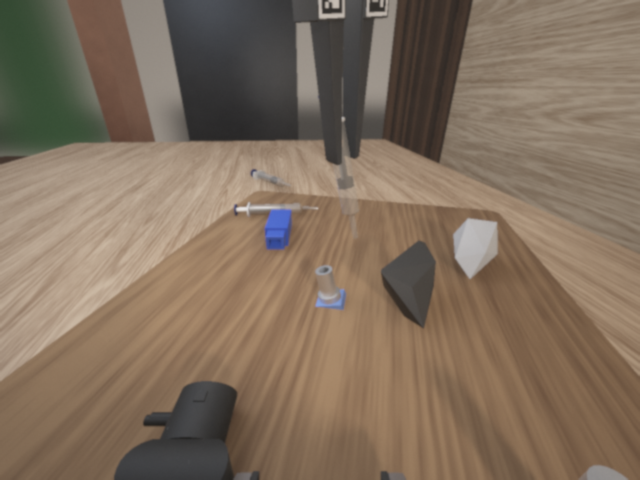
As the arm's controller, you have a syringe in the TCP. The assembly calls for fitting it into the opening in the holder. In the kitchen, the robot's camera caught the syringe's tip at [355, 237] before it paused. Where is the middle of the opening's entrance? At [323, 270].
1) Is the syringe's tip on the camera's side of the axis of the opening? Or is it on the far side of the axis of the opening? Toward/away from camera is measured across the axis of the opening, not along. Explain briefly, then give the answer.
Tip at [355, 237], opening at [323, 270]
Gap along the axis ≈ 8.9 mm
Pushed straight in, it lands at [357, 248]
Its miss has a component of 14.9 px away from the camera
Scale that way ≈ 0.69 px/mm
Offset = 14.9 / 0.69 = 21.6 mm
Final answer: far side
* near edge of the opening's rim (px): [323, 272]
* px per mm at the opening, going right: 1.5
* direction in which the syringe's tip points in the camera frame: [0.21, 0.89, 0.41]
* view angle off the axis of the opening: 59°
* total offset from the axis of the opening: 34.0 mm
